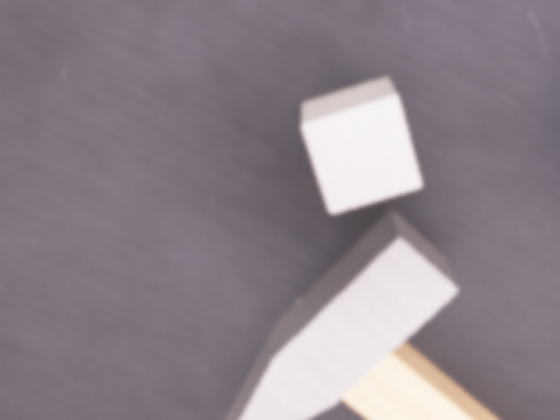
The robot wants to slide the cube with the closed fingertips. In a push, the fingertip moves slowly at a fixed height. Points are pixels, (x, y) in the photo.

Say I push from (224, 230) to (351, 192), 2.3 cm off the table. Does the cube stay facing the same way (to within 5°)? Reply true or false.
false
